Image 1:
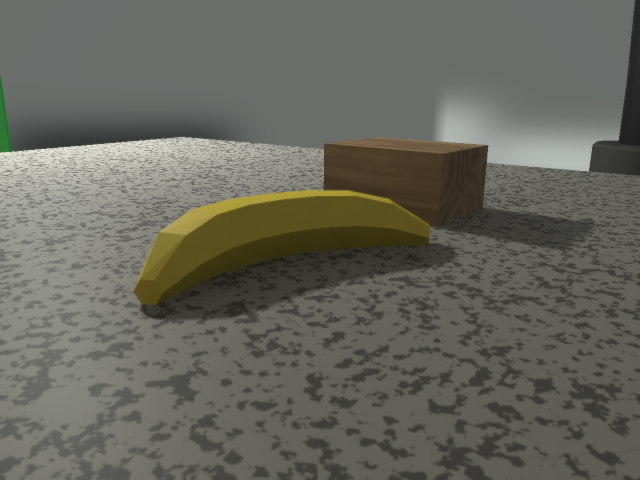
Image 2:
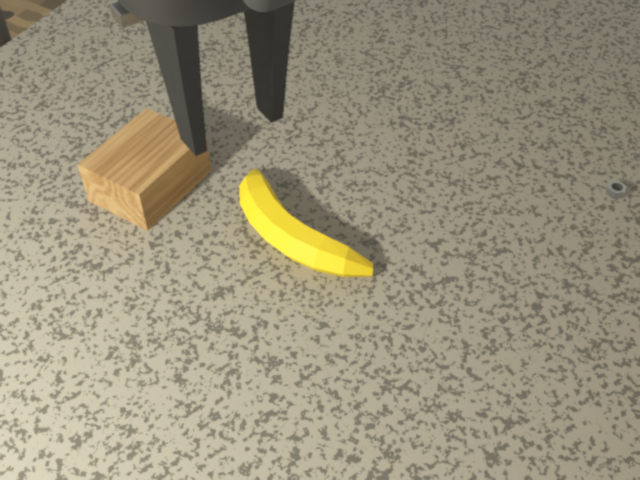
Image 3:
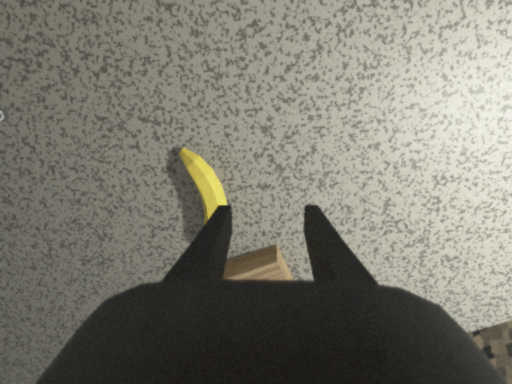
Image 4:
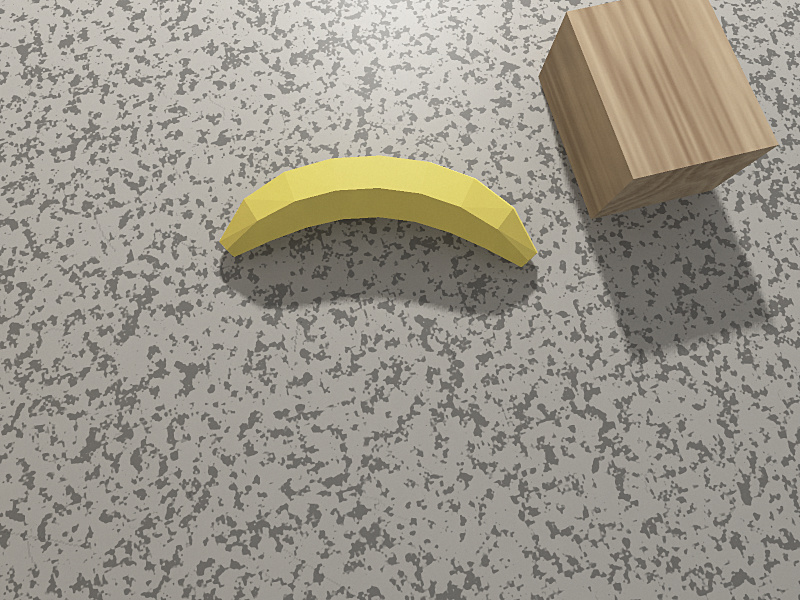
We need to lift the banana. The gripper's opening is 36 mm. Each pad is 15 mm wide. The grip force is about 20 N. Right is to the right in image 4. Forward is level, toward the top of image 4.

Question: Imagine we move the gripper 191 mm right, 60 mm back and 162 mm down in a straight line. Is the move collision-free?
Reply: No.
